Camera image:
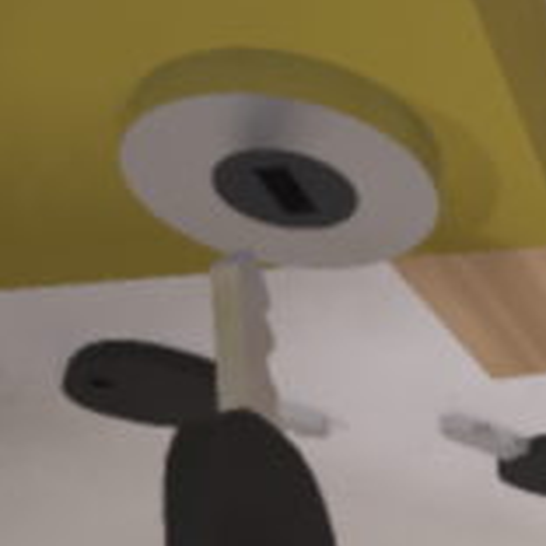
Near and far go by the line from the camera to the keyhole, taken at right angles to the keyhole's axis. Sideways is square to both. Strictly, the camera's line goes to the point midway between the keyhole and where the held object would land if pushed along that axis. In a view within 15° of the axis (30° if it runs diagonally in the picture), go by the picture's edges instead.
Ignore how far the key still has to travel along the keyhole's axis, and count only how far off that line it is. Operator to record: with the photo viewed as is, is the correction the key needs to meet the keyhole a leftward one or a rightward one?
Rightward
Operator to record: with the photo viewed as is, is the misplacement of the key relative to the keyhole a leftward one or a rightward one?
Leftward
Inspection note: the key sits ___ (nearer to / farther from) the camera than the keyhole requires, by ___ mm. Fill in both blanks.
Farther from, 4.3 mm
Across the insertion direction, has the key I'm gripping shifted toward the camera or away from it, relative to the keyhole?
It has shifted away from the camera.
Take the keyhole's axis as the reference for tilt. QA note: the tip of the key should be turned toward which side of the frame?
Right
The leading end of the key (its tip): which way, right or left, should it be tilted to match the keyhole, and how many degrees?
Right, 10°
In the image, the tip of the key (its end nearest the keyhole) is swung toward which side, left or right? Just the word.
left
